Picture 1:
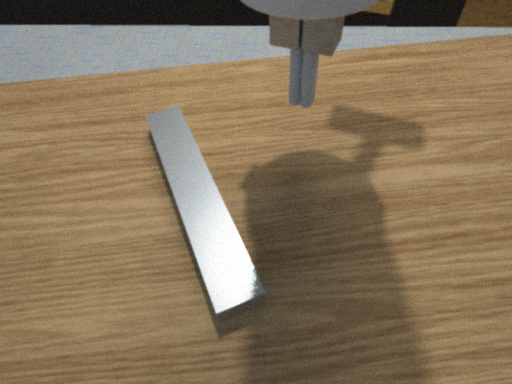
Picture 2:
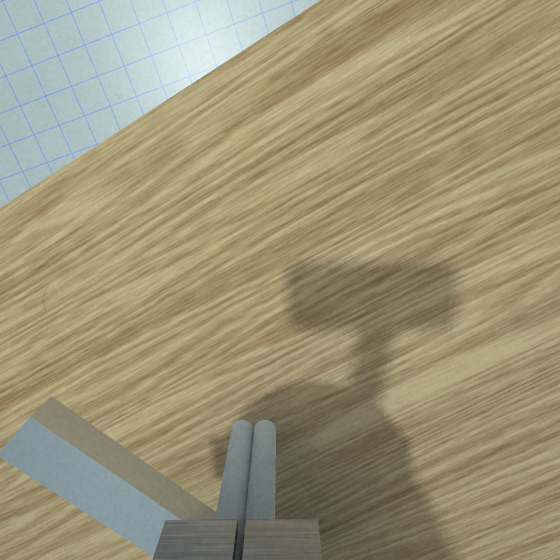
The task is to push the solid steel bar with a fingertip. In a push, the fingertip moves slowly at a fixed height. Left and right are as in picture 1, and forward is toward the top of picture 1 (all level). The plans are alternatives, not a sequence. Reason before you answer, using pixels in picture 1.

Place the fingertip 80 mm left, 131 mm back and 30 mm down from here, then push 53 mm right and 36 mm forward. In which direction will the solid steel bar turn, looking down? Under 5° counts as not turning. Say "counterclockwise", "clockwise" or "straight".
Center of mass: (195, 193)
Path: (169, 305) to (266, 244)
Looking along the push, its line passes 62 mm right of the center of mass.
Pushing on the right turns it counterclockwise.
Answer: counterclockwise

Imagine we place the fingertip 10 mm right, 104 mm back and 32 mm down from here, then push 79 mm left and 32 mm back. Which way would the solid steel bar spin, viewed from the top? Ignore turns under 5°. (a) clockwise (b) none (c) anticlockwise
Center of mass: (195, 193)
Path: (330, 258) to (189, 315)
Looking along the push, its line passes 79 mm left of the center of mass.
Pushing on the left turns it clockwise.
Answer: a

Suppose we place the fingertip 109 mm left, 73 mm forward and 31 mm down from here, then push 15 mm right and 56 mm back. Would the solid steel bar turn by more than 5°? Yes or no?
Center of mass: (195, 193)
Path: (171, 82) to (180, 123)
The line of the push goes through the center of mass.
That leaves almost no lever to turn it.
Answer: No

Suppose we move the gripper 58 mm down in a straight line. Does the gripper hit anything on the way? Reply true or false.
Path of the gripper's tip: (301, 100) to (297, 158)
Height above the table: 41 mm to -18 mm
After 42 mm, a finger hits the table at (298, 147).
Answer: true

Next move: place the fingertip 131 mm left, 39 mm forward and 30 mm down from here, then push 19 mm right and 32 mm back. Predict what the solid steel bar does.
Center of mass: (195, 193)
Path: (138, 106) to (155, 132)
Looking along the push, its line passes 1 mm right of the center of mass.
That leaves almost no lever to turn it.
Answer: It slides along with almost no turn.
